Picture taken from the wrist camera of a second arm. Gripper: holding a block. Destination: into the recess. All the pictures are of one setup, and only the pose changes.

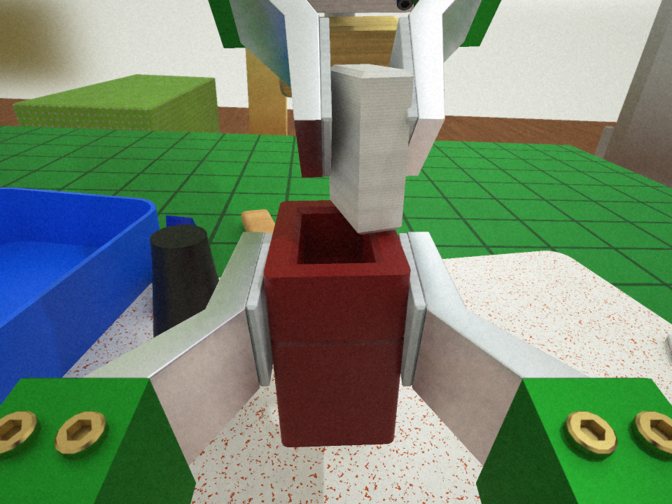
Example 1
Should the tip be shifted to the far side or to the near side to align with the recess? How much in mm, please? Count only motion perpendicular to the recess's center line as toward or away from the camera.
near side, 6.8 mm
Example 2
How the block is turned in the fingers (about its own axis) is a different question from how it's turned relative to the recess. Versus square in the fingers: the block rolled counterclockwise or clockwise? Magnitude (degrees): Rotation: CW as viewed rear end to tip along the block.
counterclockwise, 15.3 degrees
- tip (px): x=362, y=215
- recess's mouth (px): x=334, y=231
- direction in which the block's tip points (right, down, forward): [0.00, 0.88, 0.48]

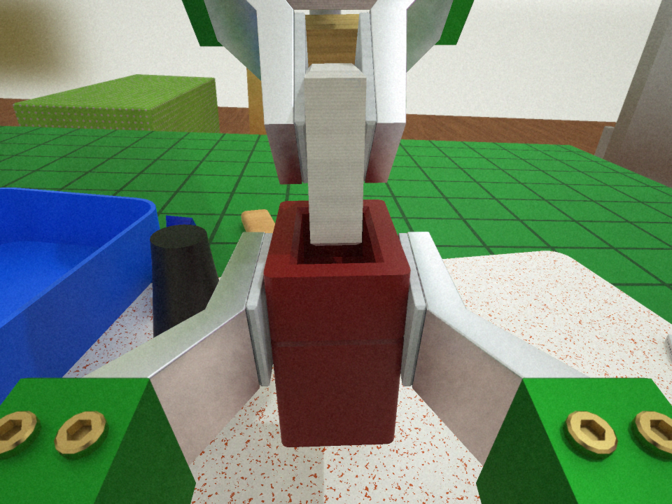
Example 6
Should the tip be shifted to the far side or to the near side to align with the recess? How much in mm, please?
0.0 mm
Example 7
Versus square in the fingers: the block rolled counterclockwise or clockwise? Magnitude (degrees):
0.0 degrees
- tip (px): x=334, y=225
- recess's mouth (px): x=334, y=231
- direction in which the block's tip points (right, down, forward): [0.00, 0.88, 0.48]

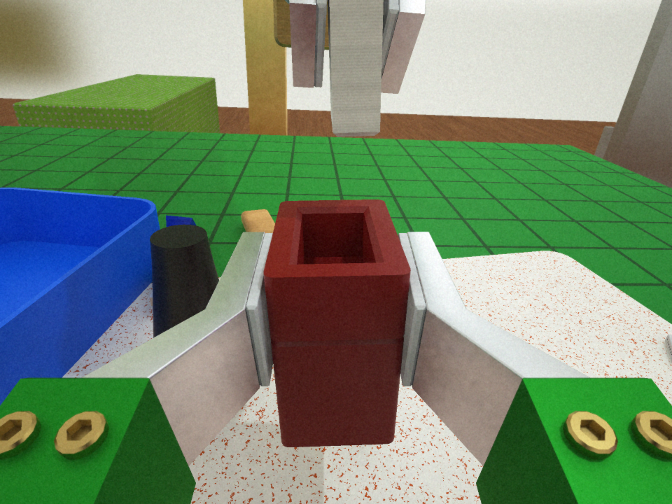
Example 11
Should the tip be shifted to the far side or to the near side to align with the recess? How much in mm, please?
near side, 17.6 mm
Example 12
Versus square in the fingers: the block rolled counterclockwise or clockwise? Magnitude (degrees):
0.0 degrees
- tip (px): x=353, y=127
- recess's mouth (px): x=334, y=231
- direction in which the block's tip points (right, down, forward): [0.03, 0.88, 0.48]

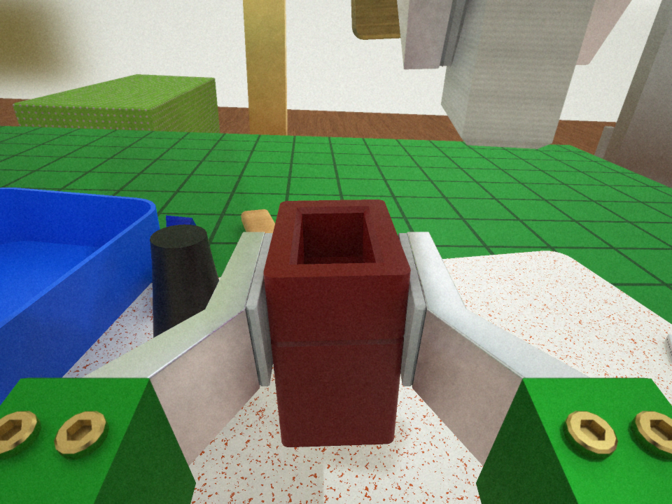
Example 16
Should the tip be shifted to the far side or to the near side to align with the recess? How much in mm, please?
far side, 19.8 mm
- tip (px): x=485, y=128
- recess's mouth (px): x=334, y=231
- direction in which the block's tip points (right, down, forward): [-0.02, 0.86, 0.51]

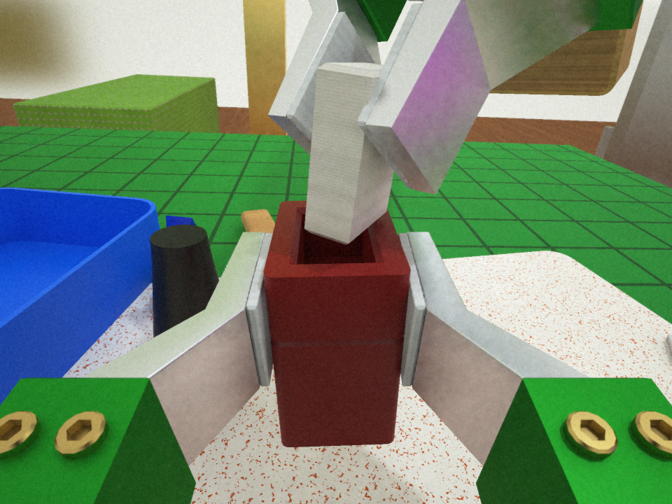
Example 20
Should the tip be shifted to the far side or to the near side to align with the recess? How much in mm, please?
near side, 0.4 mm
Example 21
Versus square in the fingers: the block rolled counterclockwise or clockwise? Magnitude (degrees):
counterclockwise, 13.7 degrees
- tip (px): x=347, y=223
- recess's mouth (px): x=334, y=231
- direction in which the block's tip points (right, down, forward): [-0.11, 0.87, 0.47]

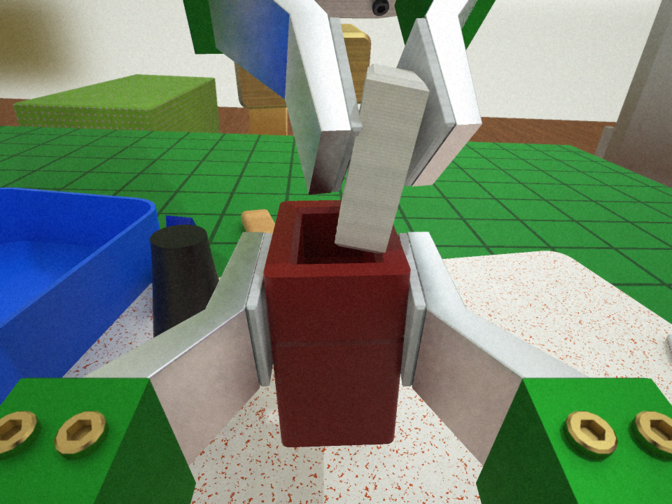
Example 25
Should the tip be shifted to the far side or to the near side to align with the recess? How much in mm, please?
far side, 1.0 mm
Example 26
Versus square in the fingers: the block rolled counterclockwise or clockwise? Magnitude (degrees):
clockwise, 17.4 degrees
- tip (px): x=360, y=229
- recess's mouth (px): x=334, y=231
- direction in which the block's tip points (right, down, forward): [-0.17, 0.85, 0.49]

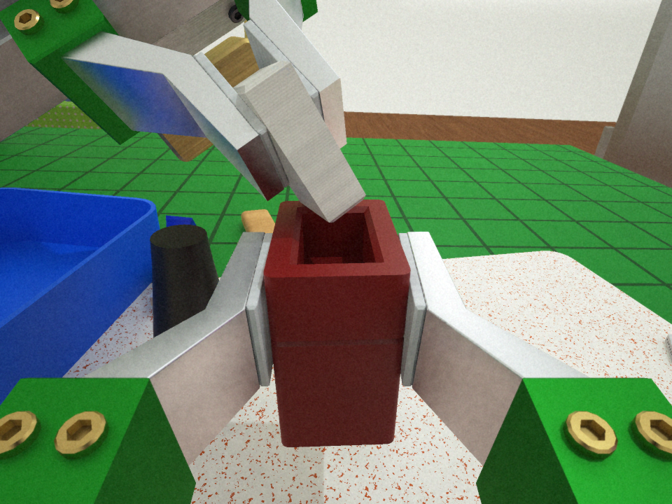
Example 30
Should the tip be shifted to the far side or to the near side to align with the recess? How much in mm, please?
near side, 8.7 mm
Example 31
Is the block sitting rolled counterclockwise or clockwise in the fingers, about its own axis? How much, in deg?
0.0 degrees
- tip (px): x=332, y=202
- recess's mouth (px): x=334, y=231
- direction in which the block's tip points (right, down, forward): [0.49, 0.73, 0.47]
